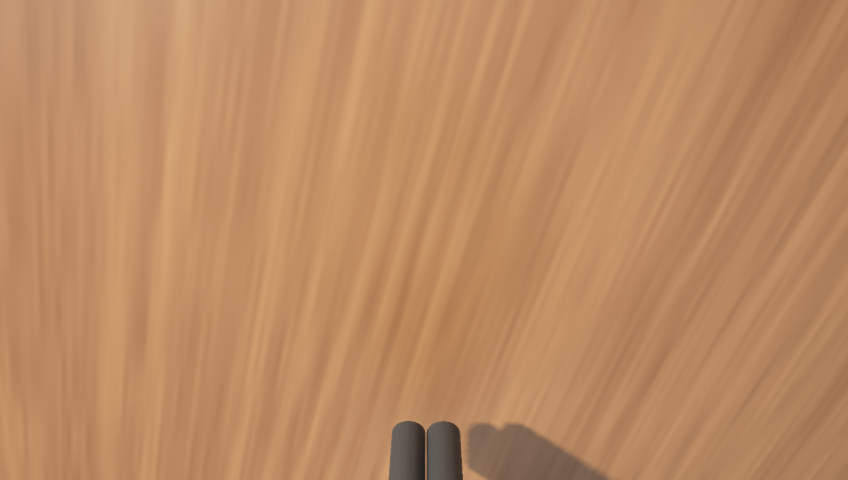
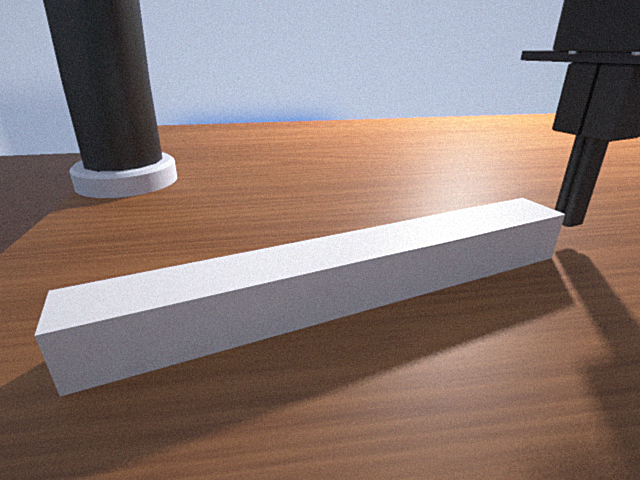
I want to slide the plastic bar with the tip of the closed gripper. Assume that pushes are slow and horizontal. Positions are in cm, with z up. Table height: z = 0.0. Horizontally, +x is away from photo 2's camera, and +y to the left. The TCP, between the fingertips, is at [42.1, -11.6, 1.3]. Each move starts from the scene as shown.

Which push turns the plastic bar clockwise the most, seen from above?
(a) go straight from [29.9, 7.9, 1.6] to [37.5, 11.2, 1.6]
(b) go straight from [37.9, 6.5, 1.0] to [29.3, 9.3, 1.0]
(a)
